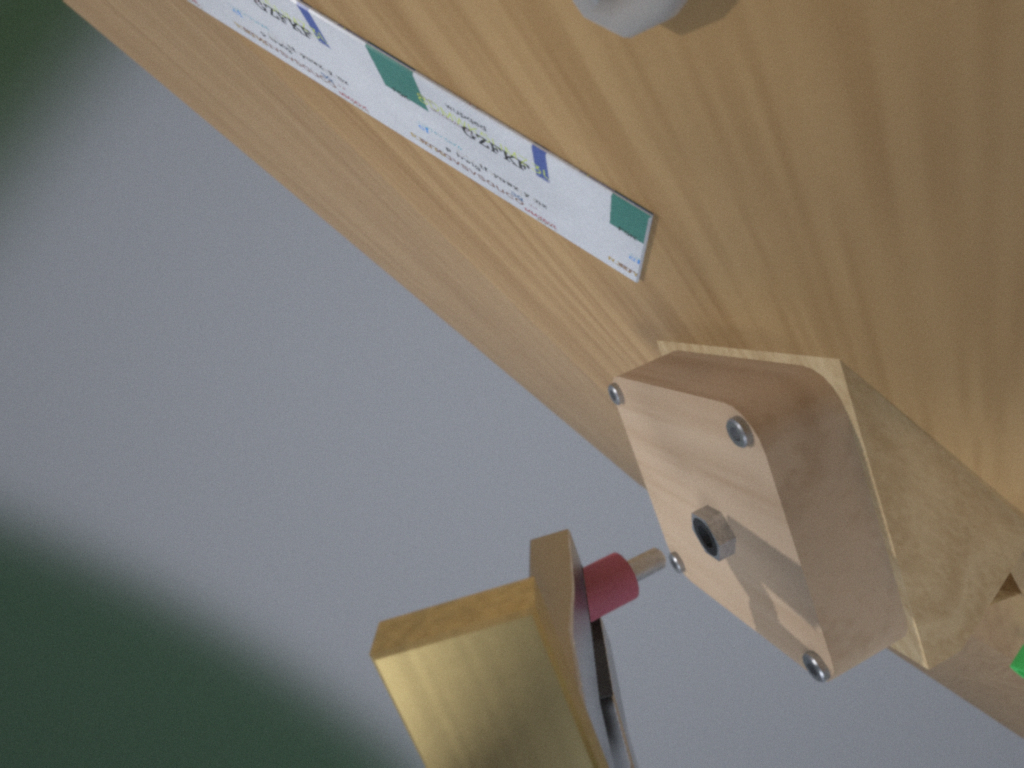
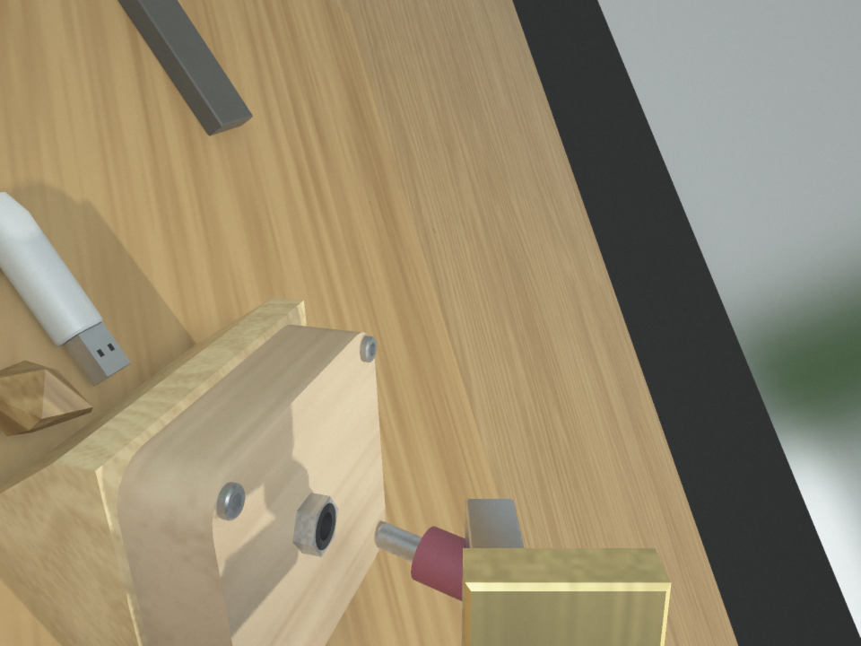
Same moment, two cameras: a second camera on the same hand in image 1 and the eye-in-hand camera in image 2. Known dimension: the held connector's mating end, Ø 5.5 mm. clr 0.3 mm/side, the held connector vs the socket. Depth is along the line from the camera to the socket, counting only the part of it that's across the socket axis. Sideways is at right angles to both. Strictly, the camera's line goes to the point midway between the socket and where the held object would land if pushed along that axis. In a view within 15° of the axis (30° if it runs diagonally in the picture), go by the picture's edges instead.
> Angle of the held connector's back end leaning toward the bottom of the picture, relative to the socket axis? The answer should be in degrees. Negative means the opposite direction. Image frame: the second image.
11
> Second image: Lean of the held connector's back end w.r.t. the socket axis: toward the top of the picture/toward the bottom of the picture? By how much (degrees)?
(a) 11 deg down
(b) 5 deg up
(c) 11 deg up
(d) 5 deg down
a
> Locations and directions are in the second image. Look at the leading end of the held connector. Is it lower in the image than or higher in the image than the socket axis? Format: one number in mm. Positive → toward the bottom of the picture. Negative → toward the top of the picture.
-0.6
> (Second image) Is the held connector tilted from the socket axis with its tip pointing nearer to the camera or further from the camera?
further
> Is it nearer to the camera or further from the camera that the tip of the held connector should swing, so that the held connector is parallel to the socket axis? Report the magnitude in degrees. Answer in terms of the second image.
nearer, 4 deg
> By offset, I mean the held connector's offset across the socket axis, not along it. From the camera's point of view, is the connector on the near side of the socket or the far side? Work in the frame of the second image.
The far side.
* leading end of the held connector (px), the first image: [660, 556]
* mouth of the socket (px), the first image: [705, 536]
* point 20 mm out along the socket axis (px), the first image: [634, 573]
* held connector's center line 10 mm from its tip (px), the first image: [627, 573]
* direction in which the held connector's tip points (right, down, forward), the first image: [0.87, -0.31, 0.38]
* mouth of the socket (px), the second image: [325, 526]
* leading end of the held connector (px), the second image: [379, 533]
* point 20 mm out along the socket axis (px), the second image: [413, 542]
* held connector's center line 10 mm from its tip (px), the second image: [420, 551]
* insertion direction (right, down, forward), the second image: [-0.95, -0.10, 0.30]
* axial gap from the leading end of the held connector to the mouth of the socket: 12.1 mm
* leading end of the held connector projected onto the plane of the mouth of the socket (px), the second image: [327, 524]
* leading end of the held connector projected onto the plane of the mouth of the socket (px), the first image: [702, 535]
